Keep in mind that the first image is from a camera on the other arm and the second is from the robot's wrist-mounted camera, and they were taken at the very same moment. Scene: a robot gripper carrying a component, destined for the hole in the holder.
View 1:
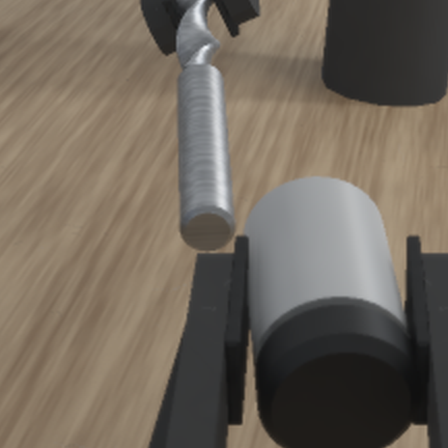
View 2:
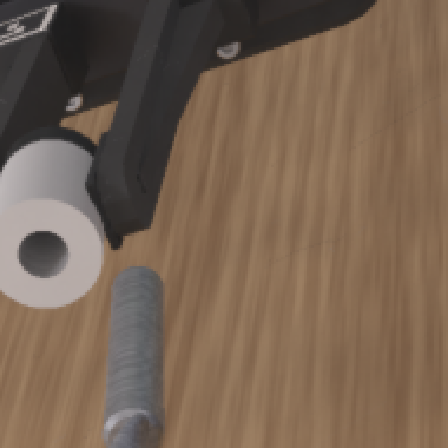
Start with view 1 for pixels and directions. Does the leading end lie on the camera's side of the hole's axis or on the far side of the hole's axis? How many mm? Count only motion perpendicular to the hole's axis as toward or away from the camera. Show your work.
View 1: leading end at (207, 231), hole at (313, 236)
View 2: leading end at (138, 287), hole at (43, 254)
Let g be the gap along the axis, d the offset away from view 1's camera, and s the offset to the right in view 1
s ≈ -12.7 mm
In view 1 it looks 2.8 mm out along the axis: 0.56 g - 0.82 d - 0.05 s = 2.8
In view 2 it looks 2.3 mm out along the axis: 0.41 g + 0.81 d + 0.42 s = 2.3
Solving: g = 10.1 mm, d = 4.3 mm
Answer: Far side, 4.3 mm
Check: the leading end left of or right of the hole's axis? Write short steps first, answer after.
Leading end at (207, 231), hole at (313, 236)
Gap along the axis ≈ 10.0 mm
Pushed straight in, it lands at (210, 278)
Its miss has a component of 107.3 px left
Scale that way ≈ 8.45 px/mm
Offset = 107.3 / 8.45 = 12.7 mm
Answer: Left
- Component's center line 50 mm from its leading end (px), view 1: (198, 52)
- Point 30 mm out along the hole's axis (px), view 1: (293, 114)
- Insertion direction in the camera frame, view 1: [0.10, 0.49, -0.86]
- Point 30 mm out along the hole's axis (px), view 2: (27, 353)
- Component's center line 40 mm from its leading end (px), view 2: (133, 437)
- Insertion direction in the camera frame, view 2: [0.02, -0.49, 0.87]
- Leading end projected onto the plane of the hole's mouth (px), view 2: (139, 256)
